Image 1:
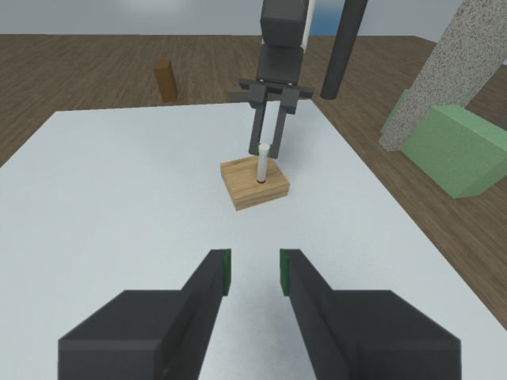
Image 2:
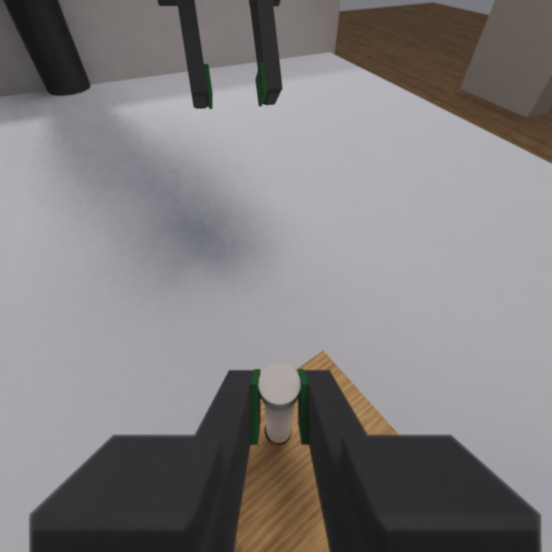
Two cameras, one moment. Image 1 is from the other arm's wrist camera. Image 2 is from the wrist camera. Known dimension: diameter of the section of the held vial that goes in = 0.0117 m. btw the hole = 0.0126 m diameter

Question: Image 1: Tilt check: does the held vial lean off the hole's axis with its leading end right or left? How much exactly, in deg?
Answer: left, 0.1°
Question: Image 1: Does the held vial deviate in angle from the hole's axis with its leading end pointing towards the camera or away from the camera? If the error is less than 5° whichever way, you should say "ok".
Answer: ok
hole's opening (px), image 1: [261, 180]
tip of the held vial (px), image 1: [261, 179]
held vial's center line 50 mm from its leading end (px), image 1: [263, 151]
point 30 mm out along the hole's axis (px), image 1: [262, 164]
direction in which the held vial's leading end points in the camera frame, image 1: [-0.04, 0.67, 0.74]
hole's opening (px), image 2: [278, 430]
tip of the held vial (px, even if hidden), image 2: [278, 429]
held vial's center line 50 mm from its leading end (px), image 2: [279, 390]
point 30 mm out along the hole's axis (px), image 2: [278, 409]
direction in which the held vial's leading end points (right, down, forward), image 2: [0.00, 0.65, 0.76]
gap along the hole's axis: 2 mm
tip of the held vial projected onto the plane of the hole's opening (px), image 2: [278, 430]
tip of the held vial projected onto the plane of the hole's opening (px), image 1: [260, 180]
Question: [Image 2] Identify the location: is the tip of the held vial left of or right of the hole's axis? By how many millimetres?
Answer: 0 mm
